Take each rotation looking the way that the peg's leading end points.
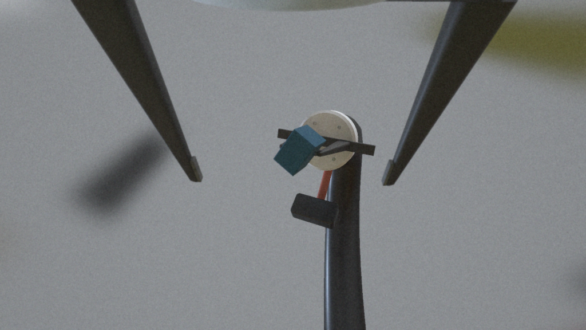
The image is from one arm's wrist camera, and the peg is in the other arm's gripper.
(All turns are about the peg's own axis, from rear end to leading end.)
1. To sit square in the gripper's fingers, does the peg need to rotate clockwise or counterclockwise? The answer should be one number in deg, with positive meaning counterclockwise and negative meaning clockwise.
-30
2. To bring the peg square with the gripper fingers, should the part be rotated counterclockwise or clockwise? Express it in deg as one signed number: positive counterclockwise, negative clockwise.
-30
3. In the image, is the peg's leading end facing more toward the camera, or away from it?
Toward
